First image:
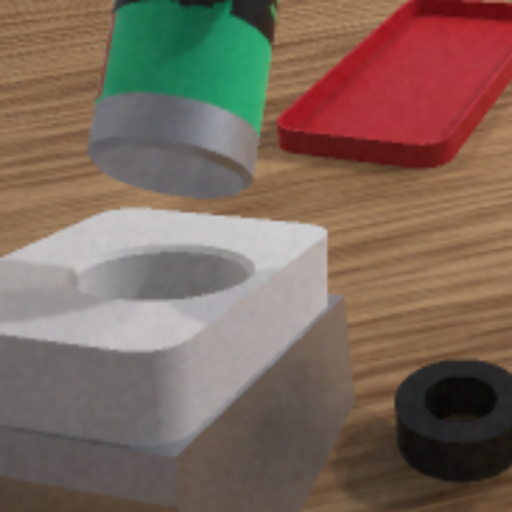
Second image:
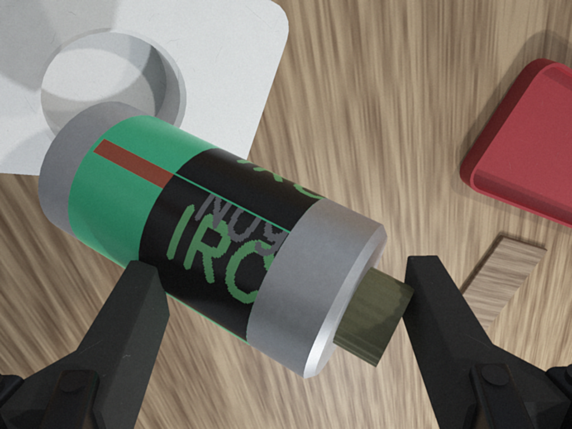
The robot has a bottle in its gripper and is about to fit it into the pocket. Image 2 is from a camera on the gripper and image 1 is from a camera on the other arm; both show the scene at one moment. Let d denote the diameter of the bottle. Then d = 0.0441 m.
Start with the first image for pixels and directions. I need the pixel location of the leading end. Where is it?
x=169, y=174

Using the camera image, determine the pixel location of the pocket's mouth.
x=161, y=270

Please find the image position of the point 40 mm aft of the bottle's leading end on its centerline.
x=192, y=36

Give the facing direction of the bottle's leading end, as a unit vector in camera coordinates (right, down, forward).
[-0.11, 0.97, -0.20]

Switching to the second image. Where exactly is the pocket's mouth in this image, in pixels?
x=116, y=103

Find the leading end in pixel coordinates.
x=95, y=166

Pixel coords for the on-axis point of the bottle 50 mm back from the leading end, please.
x=223, y=235

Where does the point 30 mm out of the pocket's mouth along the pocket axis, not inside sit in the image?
x=138, y=137

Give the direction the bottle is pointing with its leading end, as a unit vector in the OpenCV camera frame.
[-0.85, -0.43, 0.30]

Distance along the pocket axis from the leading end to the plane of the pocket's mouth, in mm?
31.6 mm

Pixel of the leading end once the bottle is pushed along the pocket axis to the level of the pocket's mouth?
x=78, y=125

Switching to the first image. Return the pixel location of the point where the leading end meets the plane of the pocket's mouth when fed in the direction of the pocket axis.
x=176, y=286

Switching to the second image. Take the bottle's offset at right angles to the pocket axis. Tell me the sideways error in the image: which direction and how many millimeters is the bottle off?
Left, 15.9 mm

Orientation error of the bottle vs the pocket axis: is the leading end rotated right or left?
left

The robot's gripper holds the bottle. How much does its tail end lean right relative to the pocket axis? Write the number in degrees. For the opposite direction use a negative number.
27

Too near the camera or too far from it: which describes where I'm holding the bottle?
Too far from it.

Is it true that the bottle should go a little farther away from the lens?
No

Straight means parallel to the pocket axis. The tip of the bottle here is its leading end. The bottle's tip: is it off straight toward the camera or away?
Toward, by 17°.

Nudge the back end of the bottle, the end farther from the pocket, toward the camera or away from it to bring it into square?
Toward the camera

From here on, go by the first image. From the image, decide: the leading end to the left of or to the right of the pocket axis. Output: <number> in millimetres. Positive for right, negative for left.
3.7

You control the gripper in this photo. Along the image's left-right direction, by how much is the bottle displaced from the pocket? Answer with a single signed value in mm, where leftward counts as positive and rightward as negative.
-3.7 mm
